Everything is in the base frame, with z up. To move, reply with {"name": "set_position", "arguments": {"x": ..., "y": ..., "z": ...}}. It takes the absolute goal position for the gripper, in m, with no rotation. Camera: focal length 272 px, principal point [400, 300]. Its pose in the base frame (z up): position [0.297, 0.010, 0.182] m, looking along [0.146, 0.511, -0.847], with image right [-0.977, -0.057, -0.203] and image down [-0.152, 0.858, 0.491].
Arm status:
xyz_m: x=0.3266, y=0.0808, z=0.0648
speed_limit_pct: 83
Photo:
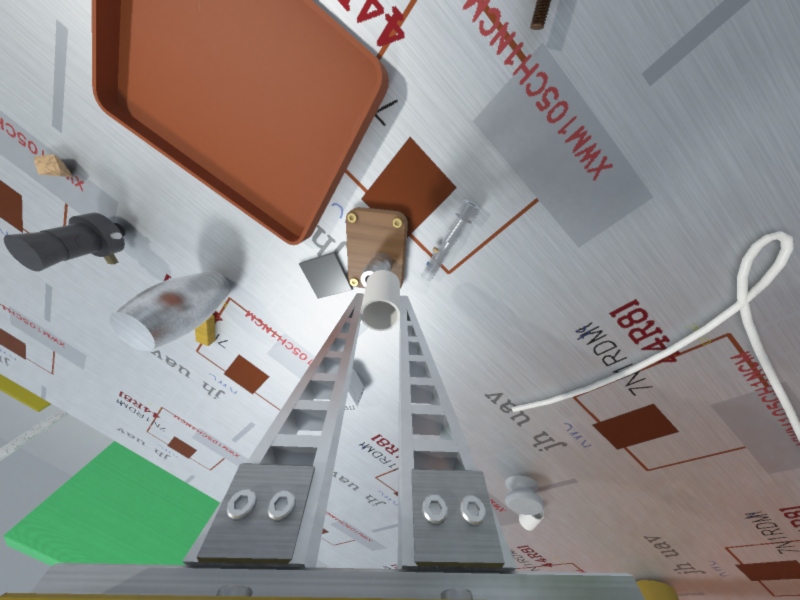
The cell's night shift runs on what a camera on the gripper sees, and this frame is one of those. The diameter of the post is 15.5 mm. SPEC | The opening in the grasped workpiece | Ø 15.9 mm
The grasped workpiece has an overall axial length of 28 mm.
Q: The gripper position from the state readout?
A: x=0.3266, y=0.0808, z=0.0648
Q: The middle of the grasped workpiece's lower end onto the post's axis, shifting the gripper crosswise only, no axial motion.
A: {"name": "set_position", "arguments": {"x": 0.3397, "y": 0.0895, "z": 0.0648}}
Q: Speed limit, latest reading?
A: 83%
